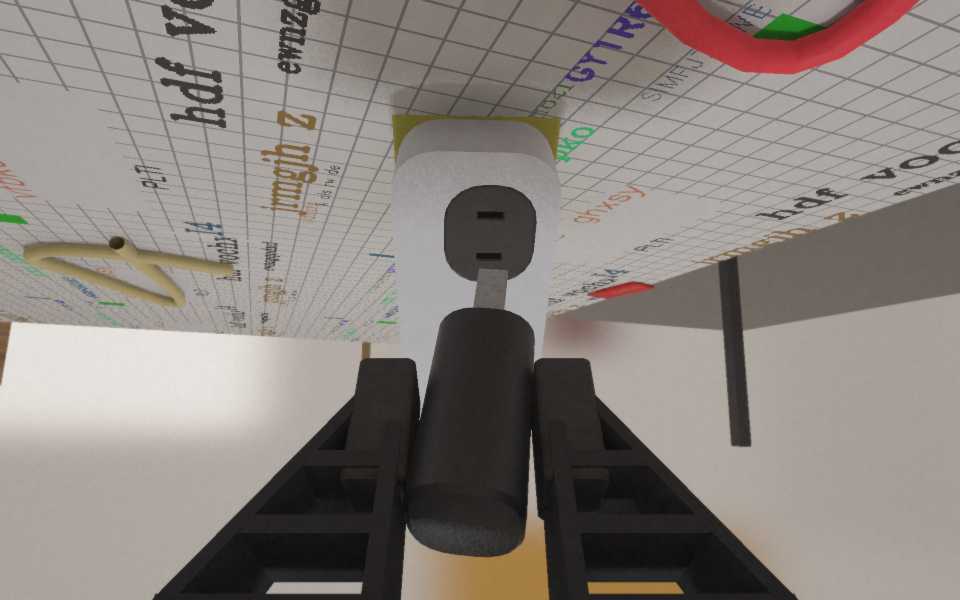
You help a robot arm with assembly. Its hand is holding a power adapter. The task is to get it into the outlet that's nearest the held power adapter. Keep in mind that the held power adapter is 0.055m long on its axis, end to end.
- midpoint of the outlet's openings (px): (489, 236)
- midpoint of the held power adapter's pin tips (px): (493, 292)
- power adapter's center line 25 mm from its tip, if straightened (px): (496, 371)
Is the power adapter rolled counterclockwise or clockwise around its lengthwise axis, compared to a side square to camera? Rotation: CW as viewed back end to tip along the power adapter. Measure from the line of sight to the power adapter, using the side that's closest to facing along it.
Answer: counterclockwise
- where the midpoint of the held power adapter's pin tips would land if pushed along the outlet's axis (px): (490, 229)
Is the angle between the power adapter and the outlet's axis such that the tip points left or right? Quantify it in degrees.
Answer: 7 degrees right
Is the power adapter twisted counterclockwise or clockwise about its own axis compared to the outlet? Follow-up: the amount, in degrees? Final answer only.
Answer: 1 degree counterclockwise
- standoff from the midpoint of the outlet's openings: 27.3 mm
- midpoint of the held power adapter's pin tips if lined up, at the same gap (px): (492, 300)
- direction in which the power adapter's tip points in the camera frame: [0.11, -0.68, 0.72]
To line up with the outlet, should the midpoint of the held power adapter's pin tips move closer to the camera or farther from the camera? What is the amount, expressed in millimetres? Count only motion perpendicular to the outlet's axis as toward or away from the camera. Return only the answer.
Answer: 2.2 mm farther
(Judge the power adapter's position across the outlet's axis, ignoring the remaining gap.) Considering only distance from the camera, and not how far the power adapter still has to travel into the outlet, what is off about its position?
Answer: It is too close to the camera
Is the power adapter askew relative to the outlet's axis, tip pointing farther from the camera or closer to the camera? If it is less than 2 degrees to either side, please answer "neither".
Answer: closer
